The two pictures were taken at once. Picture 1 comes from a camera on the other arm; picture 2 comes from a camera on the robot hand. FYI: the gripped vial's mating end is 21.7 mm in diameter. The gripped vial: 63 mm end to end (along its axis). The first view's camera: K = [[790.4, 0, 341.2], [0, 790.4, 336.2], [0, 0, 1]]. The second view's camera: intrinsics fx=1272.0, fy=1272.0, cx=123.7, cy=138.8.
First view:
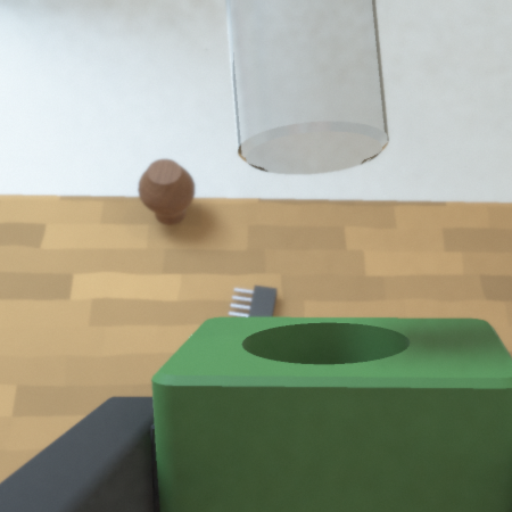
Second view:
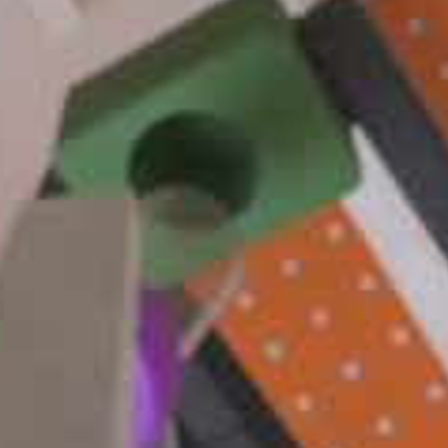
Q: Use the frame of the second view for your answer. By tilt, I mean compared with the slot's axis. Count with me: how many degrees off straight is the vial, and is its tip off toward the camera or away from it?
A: 12 degrees, away from the camera.

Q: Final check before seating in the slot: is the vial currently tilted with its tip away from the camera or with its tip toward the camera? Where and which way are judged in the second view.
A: It is tilted with its tip 12° away from the camera.

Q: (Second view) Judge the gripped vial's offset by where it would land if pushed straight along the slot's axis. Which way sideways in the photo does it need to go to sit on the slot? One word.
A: right

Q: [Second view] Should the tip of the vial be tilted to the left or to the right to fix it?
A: The tip should be tilted to the left.

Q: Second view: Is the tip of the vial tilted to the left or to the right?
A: The tip is tilted to the right.
